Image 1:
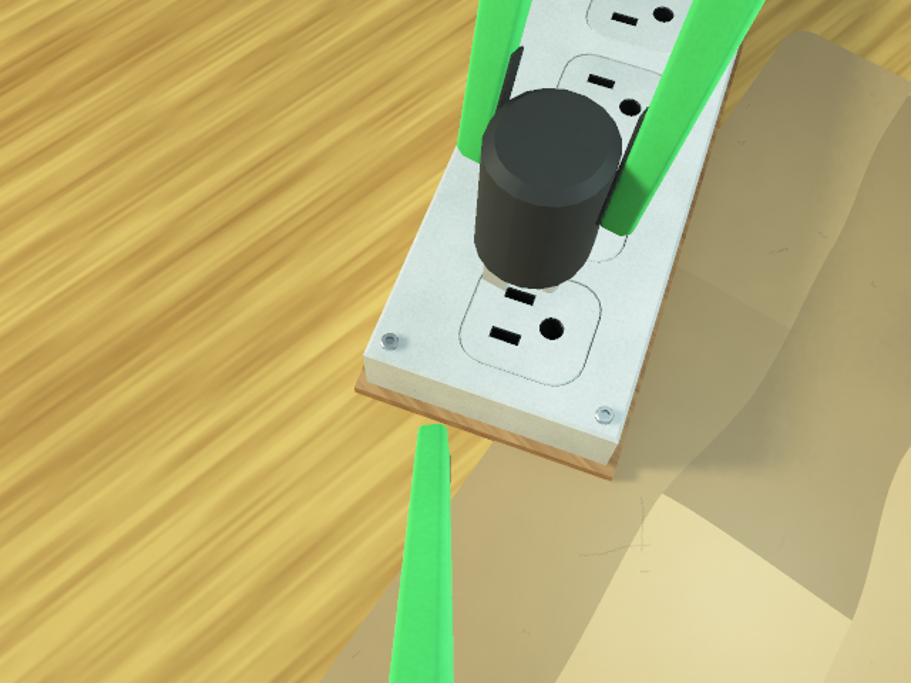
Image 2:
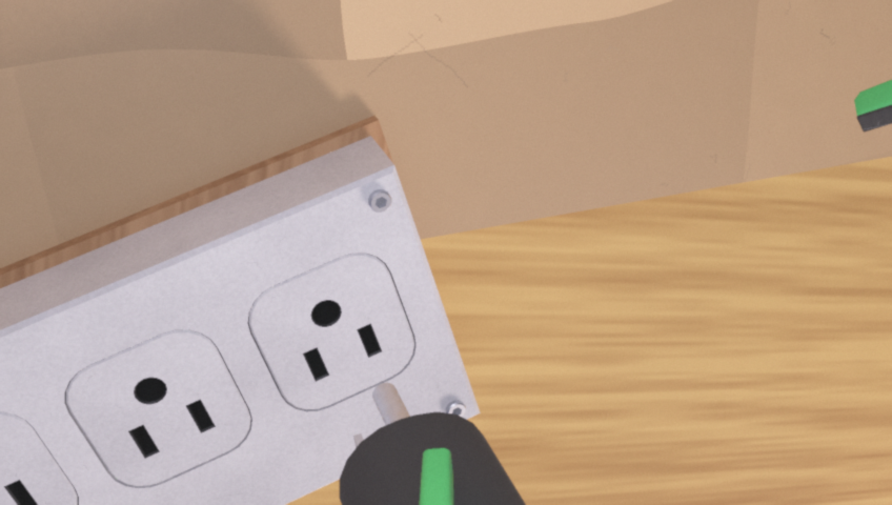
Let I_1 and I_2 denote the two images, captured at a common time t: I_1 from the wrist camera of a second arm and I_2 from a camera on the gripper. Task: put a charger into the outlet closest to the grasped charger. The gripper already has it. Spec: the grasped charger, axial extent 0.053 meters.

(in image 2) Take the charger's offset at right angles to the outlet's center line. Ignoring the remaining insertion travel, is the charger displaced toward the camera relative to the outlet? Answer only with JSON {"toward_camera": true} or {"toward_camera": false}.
{"toward_camera": false}
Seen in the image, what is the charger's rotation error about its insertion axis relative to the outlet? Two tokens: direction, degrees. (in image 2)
clockwise 11
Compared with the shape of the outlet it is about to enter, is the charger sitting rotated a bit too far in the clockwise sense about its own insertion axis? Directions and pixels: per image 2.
Yes
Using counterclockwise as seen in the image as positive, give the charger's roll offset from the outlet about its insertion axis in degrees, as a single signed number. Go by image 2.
-11
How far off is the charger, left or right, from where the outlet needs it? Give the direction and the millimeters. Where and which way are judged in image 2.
2 mm right
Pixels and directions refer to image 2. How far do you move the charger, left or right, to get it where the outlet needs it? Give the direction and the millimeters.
2 mm left
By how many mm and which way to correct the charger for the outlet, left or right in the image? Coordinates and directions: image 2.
2 mm left
